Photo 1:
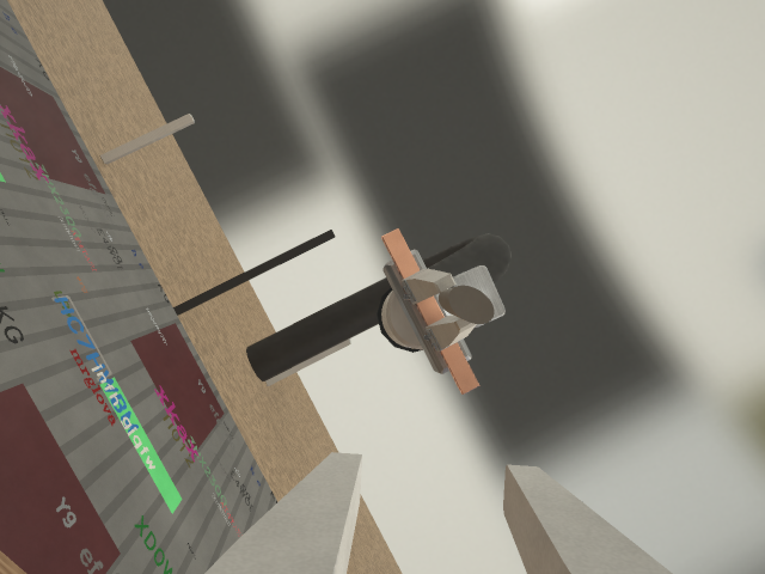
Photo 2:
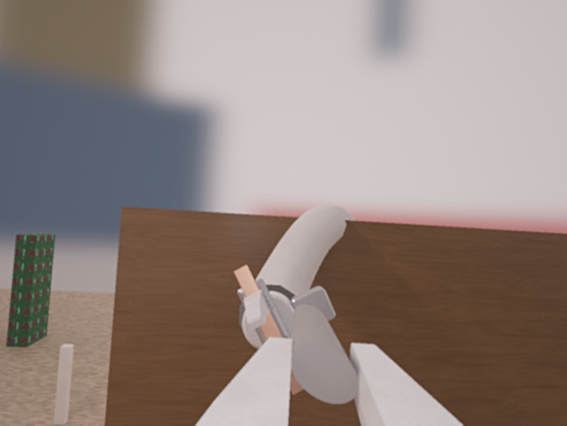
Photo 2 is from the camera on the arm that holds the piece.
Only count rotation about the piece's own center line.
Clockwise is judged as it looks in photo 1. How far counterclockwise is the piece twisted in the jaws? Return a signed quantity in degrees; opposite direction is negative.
29.6

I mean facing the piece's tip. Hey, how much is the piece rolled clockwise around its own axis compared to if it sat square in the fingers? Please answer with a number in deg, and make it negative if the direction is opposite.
-29.6

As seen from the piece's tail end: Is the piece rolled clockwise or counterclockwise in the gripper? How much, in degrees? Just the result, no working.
29.6° clockwise

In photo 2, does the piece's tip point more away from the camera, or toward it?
away
